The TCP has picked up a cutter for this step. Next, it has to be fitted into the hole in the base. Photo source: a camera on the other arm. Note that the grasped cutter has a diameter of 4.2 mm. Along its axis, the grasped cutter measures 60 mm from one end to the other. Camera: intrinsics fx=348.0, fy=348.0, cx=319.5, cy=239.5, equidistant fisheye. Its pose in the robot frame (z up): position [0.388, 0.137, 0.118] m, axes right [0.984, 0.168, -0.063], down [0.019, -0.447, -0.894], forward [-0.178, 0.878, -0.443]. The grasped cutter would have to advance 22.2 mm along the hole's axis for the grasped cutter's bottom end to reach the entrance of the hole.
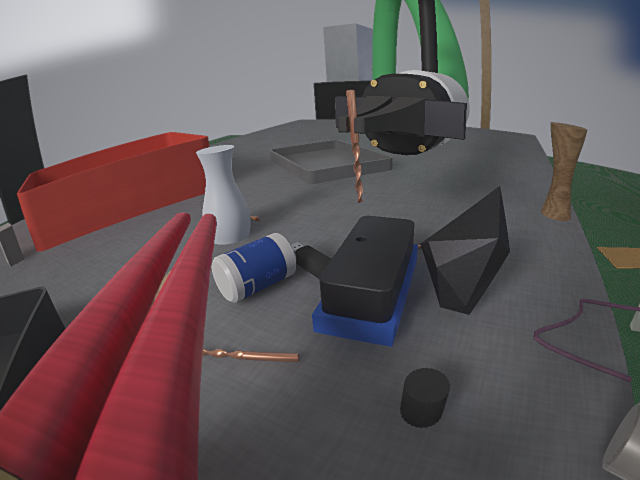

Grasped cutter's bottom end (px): [360, 201]
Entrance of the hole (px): [361, 239]
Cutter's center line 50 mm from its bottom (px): [352, 109]
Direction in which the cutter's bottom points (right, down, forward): [0.11, 0.88, 0.46]
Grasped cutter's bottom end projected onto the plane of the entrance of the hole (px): [360, 238]
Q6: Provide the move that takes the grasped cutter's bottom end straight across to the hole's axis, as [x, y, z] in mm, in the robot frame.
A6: [0.4, -0.5, 0.0]
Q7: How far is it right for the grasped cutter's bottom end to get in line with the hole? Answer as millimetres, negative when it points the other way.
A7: 0.4
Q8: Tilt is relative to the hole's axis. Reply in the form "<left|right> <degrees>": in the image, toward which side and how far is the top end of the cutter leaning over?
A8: left 3
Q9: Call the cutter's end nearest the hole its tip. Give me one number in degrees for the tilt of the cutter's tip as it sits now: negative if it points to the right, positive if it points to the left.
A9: -3°
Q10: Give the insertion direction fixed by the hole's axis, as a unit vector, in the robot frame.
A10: [0.00, 0.00, -1.00]
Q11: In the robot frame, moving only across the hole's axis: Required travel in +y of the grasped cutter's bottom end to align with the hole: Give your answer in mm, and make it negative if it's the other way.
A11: -0.5
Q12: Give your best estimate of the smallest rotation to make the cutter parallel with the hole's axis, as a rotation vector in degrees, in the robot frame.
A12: [-1, 3, 0]
